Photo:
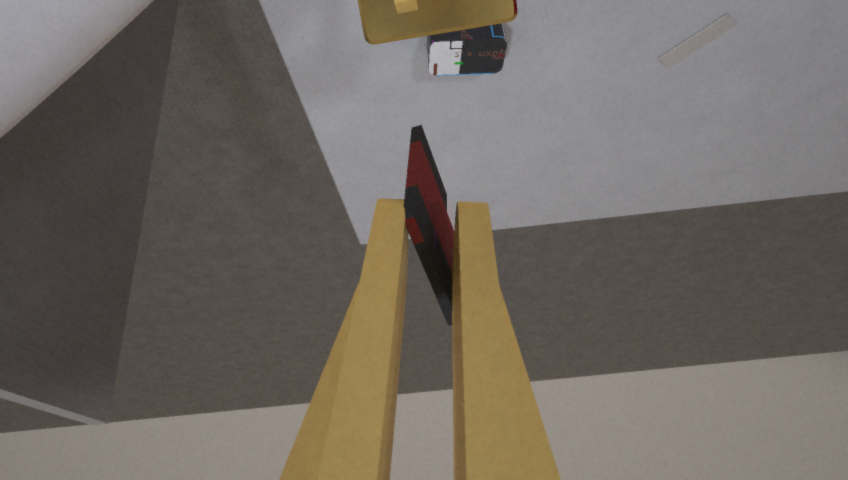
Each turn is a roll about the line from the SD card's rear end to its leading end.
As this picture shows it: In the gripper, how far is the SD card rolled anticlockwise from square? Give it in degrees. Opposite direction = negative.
19.9
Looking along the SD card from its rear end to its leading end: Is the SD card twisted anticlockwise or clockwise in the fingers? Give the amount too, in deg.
anticlockwise, 19.9°
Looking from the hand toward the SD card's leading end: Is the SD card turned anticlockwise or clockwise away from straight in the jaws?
anticlockwise
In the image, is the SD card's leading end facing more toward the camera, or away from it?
away
